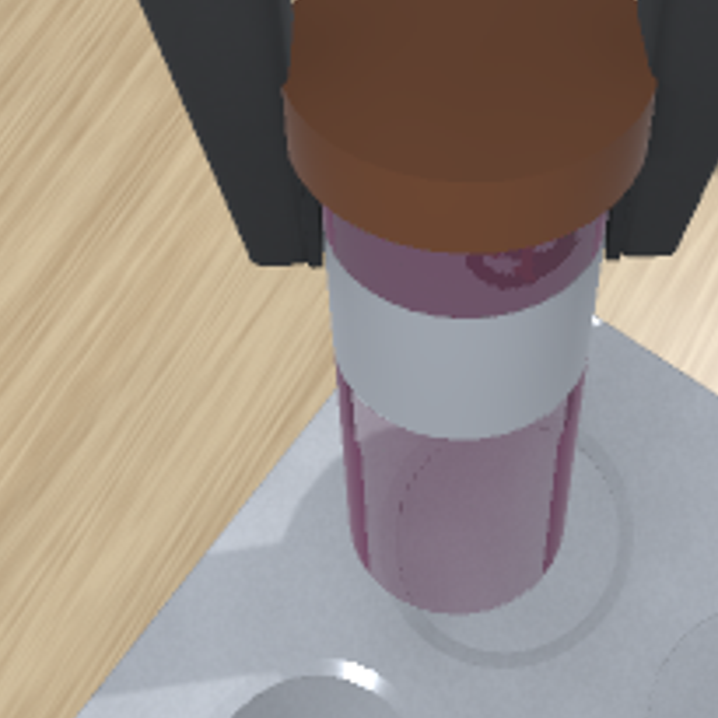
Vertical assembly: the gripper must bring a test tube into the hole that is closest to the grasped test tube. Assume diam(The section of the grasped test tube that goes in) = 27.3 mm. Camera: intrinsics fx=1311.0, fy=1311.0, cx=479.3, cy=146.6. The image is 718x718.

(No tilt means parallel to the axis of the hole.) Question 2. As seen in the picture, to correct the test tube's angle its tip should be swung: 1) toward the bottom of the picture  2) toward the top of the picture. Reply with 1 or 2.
2

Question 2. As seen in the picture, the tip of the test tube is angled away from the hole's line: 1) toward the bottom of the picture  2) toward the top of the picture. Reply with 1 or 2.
1

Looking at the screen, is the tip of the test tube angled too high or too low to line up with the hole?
Too low

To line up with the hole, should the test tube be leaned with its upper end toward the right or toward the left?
Its upper end should be leaned toward the left.

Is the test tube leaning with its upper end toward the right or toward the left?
Its upper end is leaning toward the right.

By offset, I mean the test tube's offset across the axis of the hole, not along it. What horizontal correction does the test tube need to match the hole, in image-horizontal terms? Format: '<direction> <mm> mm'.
right 5 mm
